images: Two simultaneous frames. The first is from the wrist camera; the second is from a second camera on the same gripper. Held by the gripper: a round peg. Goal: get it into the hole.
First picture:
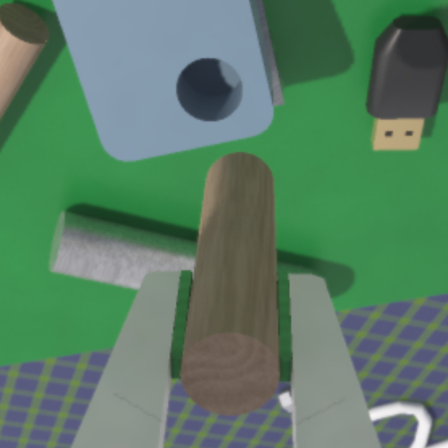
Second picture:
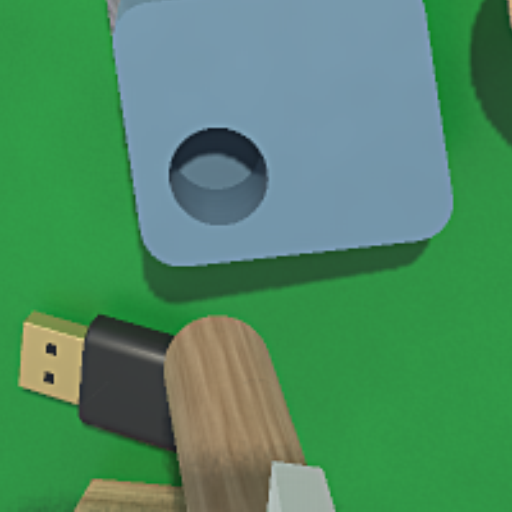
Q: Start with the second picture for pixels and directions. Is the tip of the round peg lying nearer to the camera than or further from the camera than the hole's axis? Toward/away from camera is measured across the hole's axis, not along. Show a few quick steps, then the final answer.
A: The second picture: tip at (217, 369), hole at (218, 176)
The first picture: tip at (240, 184), hole at (209, 90)
Let g be the gap along the axis, d the offset away from the second picture's camera, and s the offset to the right in the second picture
s ≈ -2.1 mm
In the second picture it looks 20.9 mm out along the axis: 0.34 g + 0.94 d + 0.01 s = 20.9
In the first picture it looks 15.9 mm out along the axis: 0.38 g - 0.26 d - 0.89 s = 15.9
Solving: g = 41.8 mm, d = 7.1 mm
Answer: further
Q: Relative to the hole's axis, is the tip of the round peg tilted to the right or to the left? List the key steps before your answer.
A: Tip at (217, 369)
20 mm back along its center line: (243, 472)
If it were straight, that would be at (224, 470)
The difference has a component of 19.4 px to the right
At about 10.05 px/mm, that's 19.4 / 10.05 = 1.9 mm
Its rear end leans asin(1.9 / 20) = 5° that way, so its tip points to the left
Answer: left
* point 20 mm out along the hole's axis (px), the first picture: (205, 129)
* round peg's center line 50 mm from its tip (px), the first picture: (232, 321)
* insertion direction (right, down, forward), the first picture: [0.01, -0.58, 0.81]
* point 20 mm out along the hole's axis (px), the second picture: (223, 230)
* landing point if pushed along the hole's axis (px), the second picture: (207, 225)
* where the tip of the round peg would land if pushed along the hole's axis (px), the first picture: (243, 94)
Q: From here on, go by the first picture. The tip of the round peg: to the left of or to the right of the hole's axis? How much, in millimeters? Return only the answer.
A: right, 7.4 mm
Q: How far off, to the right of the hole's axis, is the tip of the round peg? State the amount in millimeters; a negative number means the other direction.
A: +7.4
